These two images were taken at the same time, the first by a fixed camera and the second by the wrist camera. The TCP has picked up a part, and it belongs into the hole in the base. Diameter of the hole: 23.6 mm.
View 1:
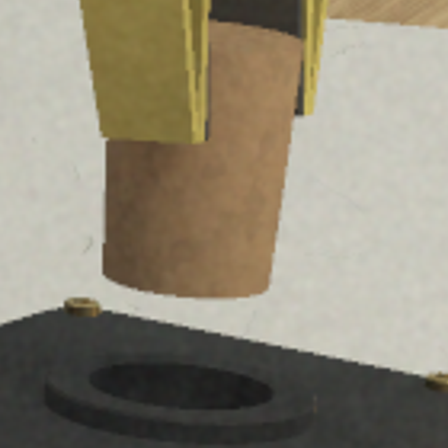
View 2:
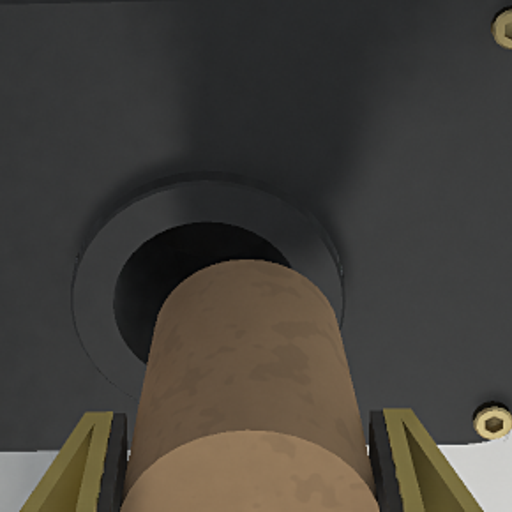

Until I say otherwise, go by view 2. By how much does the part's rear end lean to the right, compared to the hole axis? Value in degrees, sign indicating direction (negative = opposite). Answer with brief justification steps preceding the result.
Leading end at (246, 340)
20 mm back along its center line: (248, 458)
If it were straight, that would be at (248, 458)
The difference has a component of 0.0 px to the left
At about 10.05 px/mm, that's 0.0 / 10.05 = 0.0 mm
Its rear end leans asin(0.0 / 20) = 0° that way
So: 0
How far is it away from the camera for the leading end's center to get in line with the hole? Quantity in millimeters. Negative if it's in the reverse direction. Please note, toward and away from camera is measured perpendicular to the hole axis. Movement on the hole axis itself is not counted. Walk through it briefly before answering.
View 2: leading end at (246, 340), hole at (207, 305)
View 1: leading end at (185, 279), hole at (181, 386)
Let g be the gap along the axis, d the offset away from view 2's camera, and s the offset to the right in view 2
s ≈ 4.7 mm
In view 2 it looks 3.8 mm out along the axis: 0.54 g + 0.84 d - 0.02 s = 3.8
In view 1 it looks 13.2 mm out along the axis: 0.97 g - 0.11 d + 0.2 s = 13.2
Solving: g = 12.3 mm, d = -3.3 mm
So: 3.3
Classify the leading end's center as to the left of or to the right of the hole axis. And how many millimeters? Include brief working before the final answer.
Leading end at (246, 340), hole at (207, 305)
Gap along the axis ≈ 12.2 mm
Pushed straight in, it lands at (245, 282)
Its miss has a component of 37.9 px to the right
Scale that way ≈ 8.04 px/mm
Offset = 37.9 / 8.04 = 4.7 mm
So: Right, 4.7 mm
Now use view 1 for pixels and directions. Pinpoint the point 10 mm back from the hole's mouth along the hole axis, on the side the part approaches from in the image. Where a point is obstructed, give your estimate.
(188, 307)
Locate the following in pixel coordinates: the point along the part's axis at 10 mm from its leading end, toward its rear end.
(192, 201)
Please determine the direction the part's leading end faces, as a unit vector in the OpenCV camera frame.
[-0.09, 1.00, 0.03]
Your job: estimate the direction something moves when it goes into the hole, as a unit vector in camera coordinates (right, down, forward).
[-0.09, 1.00, 0.03]
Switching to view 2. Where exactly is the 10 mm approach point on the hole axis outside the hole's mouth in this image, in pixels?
(205, 353)
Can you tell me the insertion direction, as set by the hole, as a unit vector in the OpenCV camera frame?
[0.01, -0.33, 0.95]
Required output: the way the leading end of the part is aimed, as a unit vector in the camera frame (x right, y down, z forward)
[0.01, -0.33, 0.95]
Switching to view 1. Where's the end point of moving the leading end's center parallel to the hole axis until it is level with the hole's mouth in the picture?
(177, 374)
